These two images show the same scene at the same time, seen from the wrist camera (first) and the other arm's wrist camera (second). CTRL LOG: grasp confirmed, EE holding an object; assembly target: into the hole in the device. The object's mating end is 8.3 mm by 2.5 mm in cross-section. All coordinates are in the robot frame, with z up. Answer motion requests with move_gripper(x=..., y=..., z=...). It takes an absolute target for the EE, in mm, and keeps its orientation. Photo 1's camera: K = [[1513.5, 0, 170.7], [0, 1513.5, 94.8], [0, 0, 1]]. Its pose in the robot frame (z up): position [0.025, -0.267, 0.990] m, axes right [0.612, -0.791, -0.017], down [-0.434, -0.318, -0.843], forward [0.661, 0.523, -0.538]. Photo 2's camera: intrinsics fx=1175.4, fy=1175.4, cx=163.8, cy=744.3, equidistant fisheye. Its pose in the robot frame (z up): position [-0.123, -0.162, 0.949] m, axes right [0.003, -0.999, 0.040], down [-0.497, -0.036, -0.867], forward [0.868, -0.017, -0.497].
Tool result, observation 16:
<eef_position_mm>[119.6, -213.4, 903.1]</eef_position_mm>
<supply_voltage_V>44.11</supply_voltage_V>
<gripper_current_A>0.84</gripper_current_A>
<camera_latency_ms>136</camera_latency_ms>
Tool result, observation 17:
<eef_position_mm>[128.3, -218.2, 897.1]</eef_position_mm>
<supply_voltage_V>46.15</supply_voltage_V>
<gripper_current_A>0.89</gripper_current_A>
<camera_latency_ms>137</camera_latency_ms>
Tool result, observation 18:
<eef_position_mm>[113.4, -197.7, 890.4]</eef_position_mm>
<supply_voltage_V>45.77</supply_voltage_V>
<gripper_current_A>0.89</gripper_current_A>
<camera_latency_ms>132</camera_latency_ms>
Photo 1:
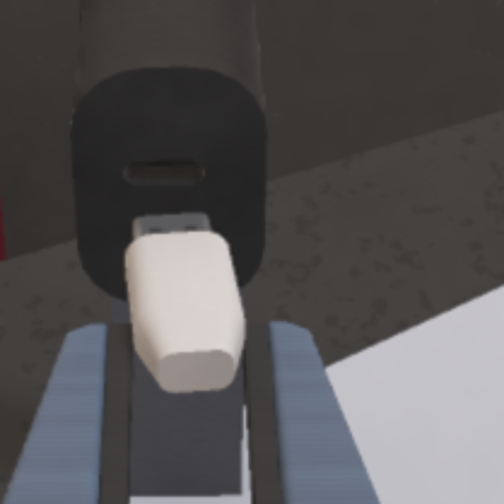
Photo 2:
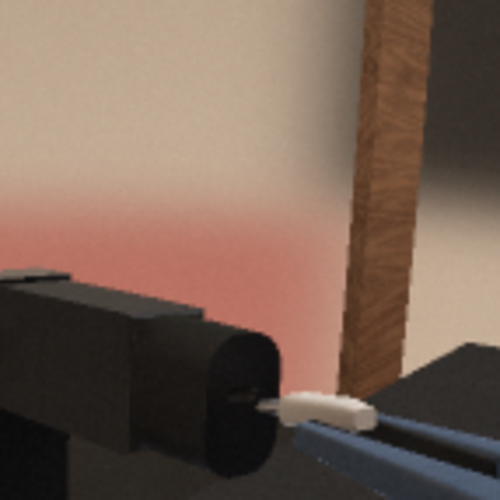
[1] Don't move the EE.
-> move_gripper(x=113.4, y=-197.7, z=890.4)
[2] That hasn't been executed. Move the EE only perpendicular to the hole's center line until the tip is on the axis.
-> move_gripper(x=113.0, y=-197.1, z=891.2)
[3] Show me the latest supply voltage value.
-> 45.77 V
